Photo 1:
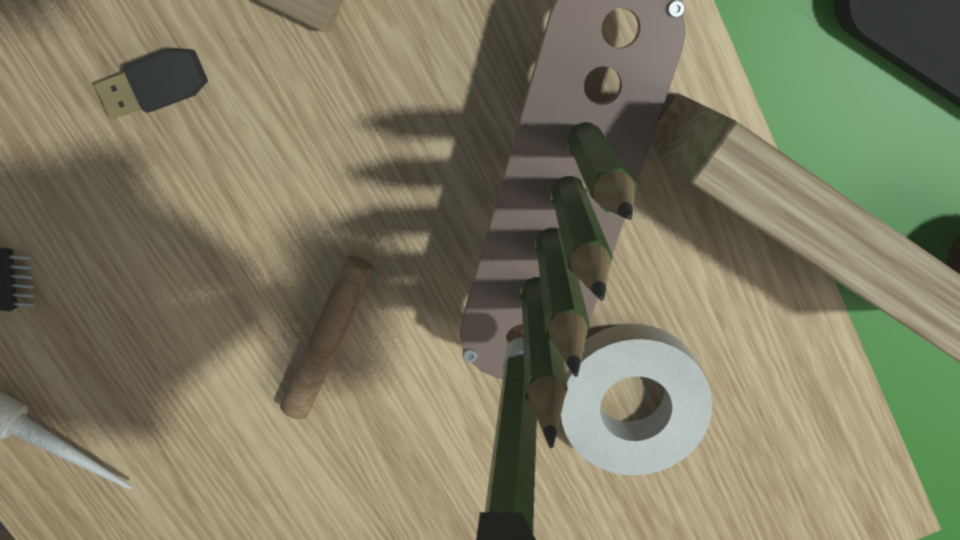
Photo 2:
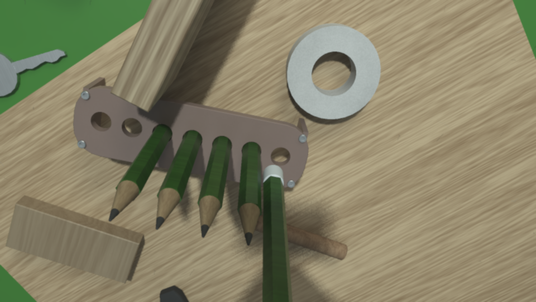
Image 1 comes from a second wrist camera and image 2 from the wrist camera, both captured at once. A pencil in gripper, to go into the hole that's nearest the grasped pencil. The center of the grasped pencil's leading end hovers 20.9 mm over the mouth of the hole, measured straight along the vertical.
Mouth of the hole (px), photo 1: (522, 340)
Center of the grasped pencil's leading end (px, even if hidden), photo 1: (522, 352)
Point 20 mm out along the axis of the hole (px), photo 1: (523, 366)
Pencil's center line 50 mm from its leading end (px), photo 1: (515, 434)
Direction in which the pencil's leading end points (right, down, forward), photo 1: [0.08, -0.29, 0.95]
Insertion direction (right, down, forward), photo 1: [0.04, -0.31, 0.95]
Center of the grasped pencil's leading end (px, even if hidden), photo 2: (273, 173)
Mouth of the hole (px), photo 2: (280, 156)
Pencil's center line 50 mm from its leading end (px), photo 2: (275, 227)
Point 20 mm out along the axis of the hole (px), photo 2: (282, 171)
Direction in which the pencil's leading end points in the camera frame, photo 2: [0.00, -0.40, 0.92]
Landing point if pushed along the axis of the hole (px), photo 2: (271, 157)
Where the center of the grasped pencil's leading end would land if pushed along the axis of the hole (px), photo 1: (521, 326)

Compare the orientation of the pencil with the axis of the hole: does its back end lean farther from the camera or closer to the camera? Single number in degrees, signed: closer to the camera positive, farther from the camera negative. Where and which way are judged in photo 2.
-2.5

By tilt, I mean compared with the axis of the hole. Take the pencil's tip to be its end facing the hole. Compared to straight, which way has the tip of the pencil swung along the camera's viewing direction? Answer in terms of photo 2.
Toward the camera

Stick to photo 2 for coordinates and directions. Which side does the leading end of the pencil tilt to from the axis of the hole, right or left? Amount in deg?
Right, 1.2°

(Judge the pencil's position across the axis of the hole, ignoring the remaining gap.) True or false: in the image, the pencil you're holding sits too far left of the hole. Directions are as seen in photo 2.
True

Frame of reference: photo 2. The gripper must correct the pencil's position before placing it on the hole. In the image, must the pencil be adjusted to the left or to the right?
To the right
